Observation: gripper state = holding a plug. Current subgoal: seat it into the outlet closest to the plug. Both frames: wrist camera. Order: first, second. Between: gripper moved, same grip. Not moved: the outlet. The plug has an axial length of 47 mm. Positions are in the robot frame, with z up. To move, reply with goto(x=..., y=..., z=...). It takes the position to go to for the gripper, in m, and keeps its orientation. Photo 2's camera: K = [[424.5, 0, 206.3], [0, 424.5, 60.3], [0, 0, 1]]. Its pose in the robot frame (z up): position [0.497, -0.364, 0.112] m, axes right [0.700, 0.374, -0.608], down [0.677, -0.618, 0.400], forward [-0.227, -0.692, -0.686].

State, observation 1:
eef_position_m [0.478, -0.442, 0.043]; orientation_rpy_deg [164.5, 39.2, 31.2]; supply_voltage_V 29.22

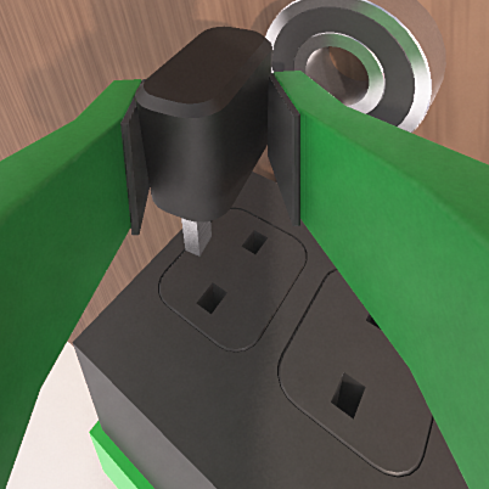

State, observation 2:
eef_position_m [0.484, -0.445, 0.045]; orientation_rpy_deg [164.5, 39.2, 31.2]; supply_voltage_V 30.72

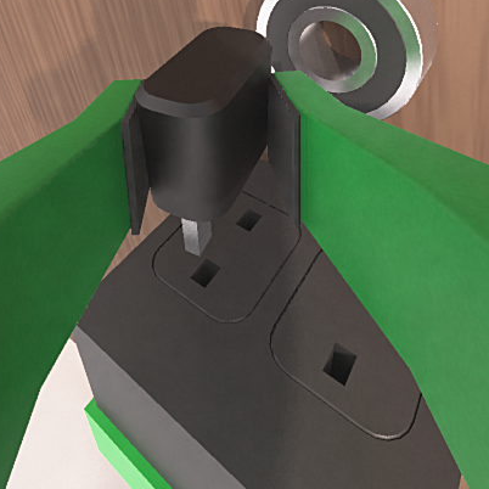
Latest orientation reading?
[164.5, 39.2, 31.2]

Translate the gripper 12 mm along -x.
goto(x=0.472, y=-0.445, z=0.045)
